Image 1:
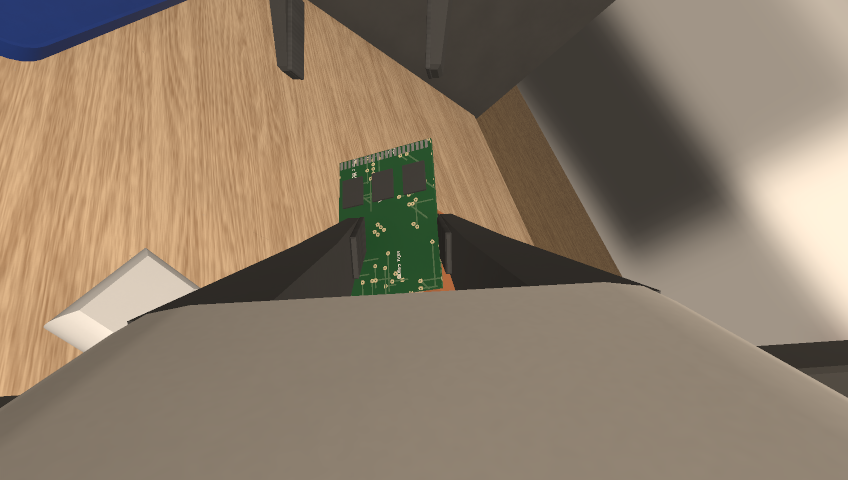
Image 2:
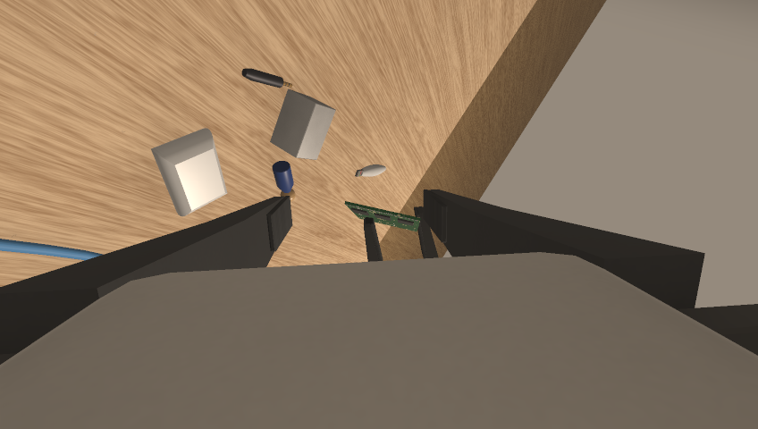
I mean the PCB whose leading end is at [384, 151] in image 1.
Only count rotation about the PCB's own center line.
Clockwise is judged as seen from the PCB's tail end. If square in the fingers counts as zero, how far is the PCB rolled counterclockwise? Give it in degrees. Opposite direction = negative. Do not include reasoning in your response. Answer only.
24
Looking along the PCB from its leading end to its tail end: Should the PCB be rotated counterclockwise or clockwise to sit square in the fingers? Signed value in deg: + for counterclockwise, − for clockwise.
24
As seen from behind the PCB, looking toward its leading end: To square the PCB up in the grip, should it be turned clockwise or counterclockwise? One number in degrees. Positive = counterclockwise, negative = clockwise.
-24
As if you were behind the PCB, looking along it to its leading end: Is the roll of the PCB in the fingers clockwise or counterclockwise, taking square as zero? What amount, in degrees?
24 deg counterclockwise
